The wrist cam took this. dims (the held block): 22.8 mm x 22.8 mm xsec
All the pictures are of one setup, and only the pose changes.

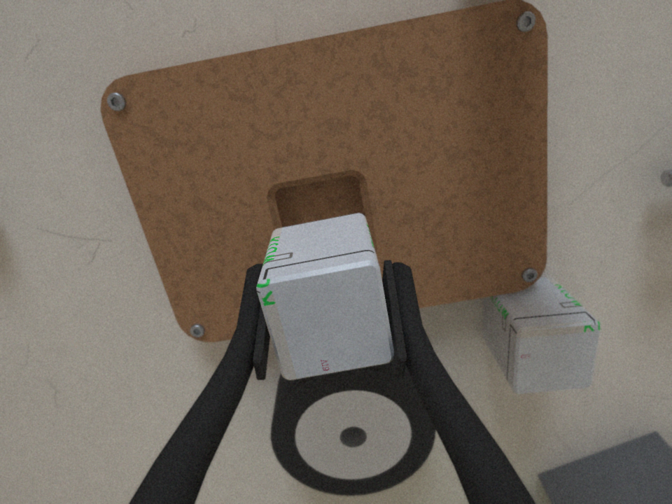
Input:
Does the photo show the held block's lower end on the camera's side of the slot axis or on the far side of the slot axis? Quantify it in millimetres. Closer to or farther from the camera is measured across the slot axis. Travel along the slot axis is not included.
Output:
Far side, 3.4 mm
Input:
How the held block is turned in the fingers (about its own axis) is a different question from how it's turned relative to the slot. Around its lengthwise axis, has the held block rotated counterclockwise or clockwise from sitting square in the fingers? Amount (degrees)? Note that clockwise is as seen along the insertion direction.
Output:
Counterclockwise, 11 deg
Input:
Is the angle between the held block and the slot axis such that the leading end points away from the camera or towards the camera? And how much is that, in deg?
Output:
0 deg
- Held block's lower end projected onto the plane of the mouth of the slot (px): (326,235)

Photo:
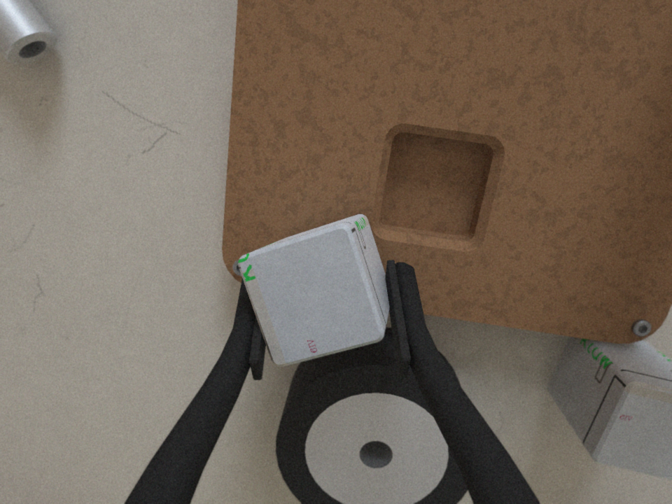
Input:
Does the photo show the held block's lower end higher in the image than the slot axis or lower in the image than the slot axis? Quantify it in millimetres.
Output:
Lower, 19.6 mm
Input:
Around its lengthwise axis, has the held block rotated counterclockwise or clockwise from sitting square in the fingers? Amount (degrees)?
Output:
Counterclockwise, 18 deg
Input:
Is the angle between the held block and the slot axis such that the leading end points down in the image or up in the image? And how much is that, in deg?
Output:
Down, 8 deg
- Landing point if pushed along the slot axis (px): (336,266)

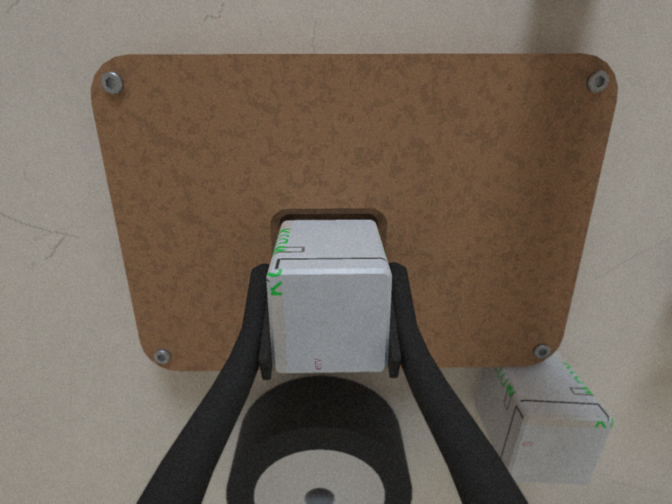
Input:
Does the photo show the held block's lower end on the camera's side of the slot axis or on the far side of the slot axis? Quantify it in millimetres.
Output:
0.0 mm
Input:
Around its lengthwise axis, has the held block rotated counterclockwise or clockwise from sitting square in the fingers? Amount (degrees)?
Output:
0 deg
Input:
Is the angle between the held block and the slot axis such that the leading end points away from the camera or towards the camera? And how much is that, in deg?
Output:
0 deg
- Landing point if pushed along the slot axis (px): (329,262)

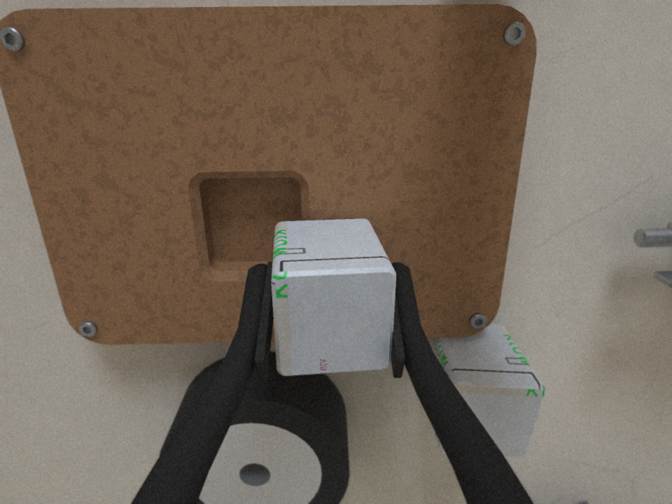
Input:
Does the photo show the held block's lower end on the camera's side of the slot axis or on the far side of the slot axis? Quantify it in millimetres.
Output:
Far side, 4.4 mm
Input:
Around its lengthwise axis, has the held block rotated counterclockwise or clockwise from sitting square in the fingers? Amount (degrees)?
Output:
0 deg
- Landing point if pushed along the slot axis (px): (323,261)

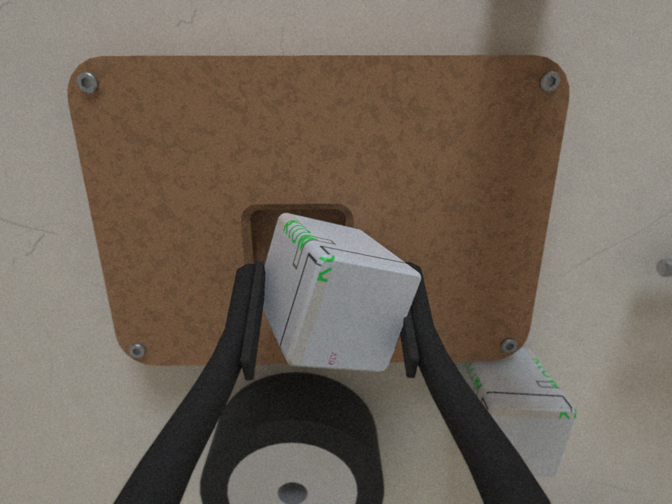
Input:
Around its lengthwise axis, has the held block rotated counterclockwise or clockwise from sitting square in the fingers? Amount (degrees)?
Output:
Clockwise, 19 deg
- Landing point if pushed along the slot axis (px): (310,257)

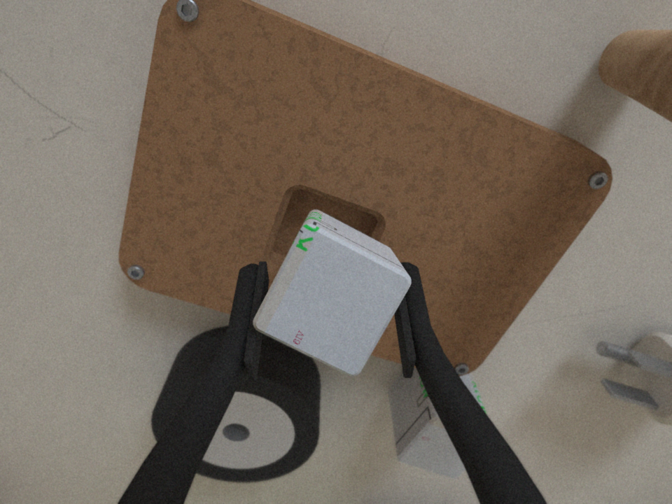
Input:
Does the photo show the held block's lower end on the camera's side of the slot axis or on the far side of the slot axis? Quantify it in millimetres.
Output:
Far side, 0.7 mm
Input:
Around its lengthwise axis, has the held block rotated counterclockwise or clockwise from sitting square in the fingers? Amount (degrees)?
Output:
Clockwise, 28 deg
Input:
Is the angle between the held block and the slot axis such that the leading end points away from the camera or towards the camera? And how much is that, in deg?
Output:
Away, 20 deg
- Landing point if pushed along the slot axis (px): (332,246)
